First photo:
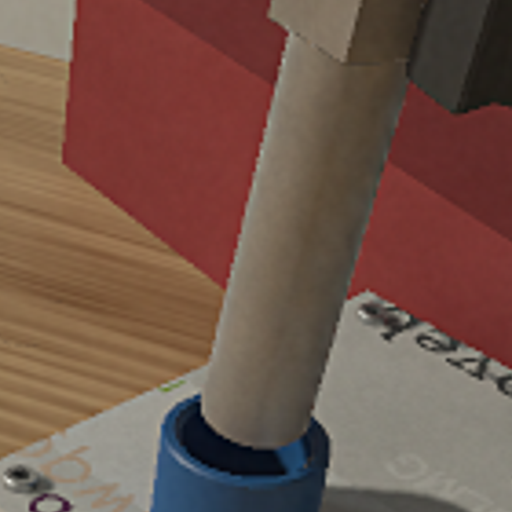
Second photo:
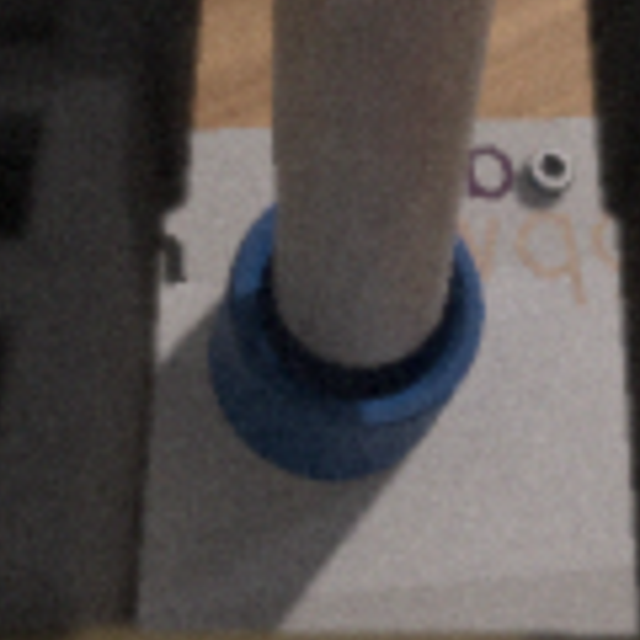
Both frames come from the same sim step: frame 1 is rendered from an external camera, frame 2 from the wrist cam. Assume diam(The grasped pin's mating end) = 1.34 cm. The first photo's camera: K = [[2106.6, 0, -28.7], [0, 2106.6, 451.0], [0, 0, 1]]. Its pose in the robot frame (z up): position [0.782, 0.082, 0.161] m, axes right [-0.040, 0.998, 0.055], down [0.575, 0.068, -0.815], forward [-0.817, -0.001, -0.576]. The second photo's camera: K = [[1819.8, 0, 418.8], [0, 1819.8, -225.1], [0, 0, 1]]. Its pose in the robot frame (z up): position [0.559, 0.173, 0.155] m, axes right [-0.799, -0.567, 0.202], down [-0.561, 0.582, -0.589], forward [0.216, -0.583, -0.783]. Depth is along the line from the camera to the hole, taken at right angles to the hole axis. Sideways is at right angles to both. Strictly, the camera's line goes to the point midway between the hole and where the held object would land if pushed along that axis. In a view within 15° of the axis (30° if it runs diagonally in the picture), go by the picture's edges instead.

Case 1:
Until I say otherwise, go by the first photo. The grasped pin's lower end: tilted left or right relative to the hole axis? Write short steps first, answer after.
Lower end at [252, 420]
50 mm back along its center line: [345, 70]
If it were straight, that would be at [313, 36]
The difference has a component of 36.2 px right
At about 9.53 px/mm, that's 36.2 / 9.53 = 3.8 mm
Its rear end leans asin(3.8 / 50) = 4° that way, so its lower end points left
=> Left
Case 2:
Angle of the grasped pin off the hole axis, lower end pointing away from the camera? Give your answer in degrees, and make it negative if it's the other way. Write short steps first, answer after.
Lower end at [252, 420]
50 mm back along its center line: [345, 70]
If it were straight, that would be at [313, 36]
The difference has a component of 24.9 px towards the camera
At about 3.86 px/mm, that's 24.9 / 3.86 = 6.5 mm
Its rear end leans asin(6.5 / 50) = 7° that way, so its lower end points away from the camera
=> 7
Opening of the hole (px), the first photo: [246, 434]
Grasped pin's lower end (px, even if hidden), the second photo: [360, 290]
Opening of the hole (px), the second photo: [358, 297]
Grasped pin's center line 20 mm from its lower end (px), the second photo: [369, 173]
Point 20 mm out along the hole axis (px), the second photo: [408, 193]
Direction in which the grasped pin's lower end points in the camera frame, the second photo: [-0.06, 0.63, 0.78]
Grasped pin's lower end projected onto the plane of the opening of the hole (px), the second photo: [355, 300]
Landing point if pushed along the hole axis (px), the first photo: [249, 435]
